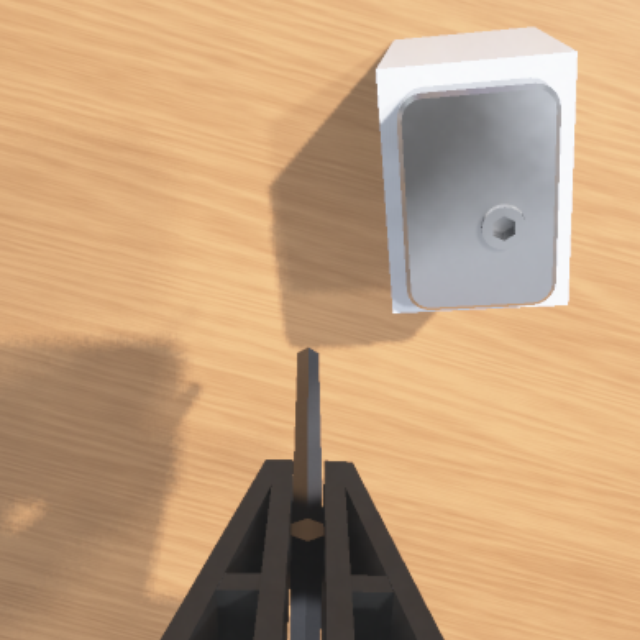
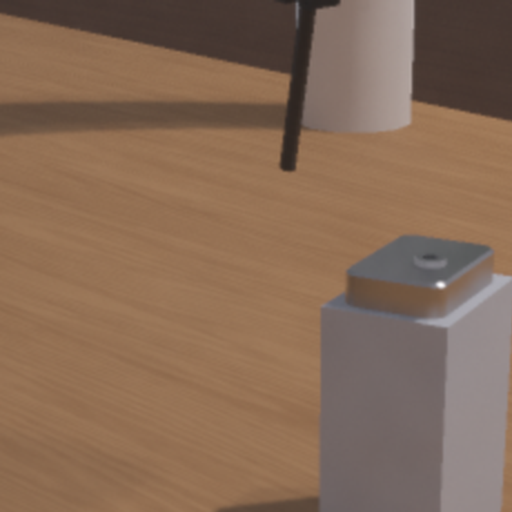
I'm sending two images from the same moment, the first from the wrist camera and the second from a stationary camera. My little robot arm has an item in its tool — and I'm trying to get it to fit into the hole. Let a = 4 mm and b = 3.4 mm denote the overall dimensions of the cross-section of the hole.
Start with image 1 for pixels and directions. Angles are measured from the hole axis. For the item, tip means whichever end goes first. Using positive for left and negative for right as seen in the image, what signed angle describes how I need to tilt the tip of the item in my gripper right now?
-8°
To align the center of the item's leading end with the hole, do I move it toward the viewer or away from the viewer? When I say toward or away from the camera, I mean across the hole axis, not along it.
Toward
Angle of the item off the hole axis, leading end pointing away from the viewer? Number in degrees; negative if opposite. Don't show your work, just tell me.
1
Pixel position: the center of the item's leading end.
(308, 357)
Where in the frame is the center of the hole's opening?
(504, 228)
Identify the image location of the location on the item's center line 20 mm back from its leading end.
(307, 424)
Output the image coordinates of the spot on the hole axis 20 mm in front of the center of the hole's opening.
(515, 271)
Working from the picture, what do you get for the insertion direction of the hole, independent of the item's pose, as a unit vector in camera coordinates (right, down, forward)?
[0.10, -0.46, 0.88]
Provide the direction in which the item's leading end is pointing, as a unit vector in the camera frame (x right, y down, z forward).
[-0.04, -0.45, 0.89]
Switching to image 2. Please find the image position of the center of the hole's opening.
(430, 257)
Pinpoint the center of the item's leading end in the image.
(287, 169)
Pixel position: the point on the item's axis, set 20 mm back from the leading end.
(298, 79)
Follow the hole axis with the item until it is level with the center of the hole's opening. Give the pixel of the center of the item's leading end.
(287, 252)
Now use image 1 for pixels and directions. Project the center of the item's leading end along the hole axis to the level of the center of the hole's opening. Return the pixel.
(323, 310)
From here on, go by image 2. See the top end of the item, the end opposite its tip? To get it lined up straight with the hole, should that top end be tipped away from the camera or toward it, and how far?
Away from the camera, 3 degrees.
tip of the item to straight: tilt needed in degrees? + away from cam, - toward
-3°
